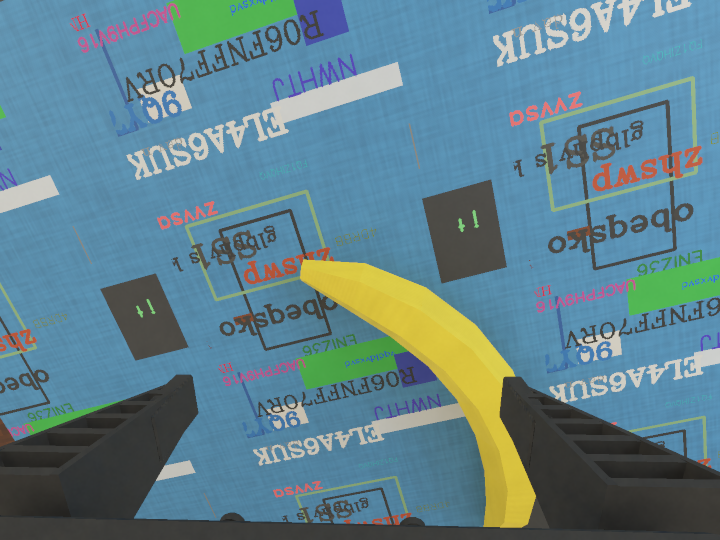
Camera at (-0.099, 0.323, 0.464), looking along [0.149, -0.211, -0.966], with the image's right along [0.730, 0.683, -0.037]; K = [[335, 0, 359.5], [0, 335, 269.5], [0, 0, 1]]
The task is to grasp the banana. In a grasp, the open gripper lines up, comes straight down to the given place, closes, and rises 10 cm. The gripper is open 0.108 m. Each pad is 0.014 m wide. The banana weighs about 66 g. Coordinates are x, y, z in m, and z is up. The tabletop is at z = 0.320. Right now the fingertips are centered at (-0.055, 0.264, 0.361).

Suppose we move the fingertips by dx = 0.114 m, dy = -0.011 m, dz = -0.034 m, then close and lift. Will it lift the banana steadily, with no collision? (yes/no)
yes

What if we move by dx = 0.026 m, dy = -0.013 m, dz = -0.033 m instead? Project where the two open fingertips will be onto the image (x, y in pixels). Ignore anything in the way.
(260, 402) and (491, 404)

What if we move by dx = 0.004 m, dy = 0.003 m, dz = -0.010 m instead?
(222, 380) and (503, 382)

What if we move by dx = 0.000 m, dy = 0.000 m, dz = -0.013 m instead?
(212, 374) and (488, 376)
